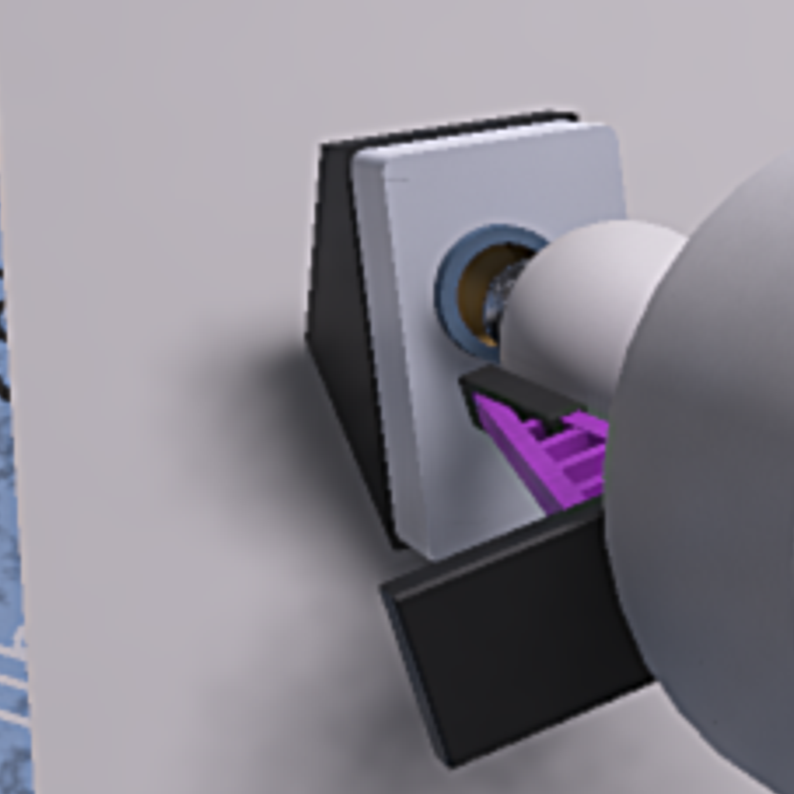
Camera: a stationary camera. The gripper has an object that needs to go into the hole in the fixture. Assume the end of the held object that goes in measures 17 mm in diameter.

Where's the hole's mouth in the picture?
(507, 294)
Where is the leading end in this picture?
(529, 309)
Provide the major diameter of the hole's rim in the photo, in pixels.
106
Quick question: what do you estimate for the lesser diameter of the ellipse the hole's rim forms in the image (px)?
100
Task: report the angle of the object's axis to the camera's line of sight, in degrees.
22
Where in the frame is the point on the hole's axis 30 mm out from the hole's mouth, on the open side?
(574, 315)
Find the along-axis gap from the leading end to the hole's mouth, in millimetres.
7
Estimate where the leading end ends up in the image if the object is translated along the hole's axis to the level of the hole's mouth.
(514, 304)
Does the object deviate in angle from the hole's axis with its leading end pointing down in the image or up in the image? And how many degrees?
1 deg up
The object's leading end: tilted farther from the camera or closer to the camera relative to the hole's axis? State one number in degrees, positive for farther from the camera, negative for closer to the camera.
-1
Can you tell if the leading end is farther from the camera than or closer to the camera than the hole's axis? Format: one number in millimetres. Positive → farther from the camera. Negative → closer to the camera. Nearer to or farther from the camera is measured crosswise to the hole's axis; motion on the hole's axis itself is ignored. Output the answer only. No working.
2
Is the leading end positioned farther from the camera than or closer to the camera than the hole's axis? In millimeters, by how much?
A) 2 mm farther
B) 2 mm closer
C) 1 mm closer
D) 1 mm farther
A
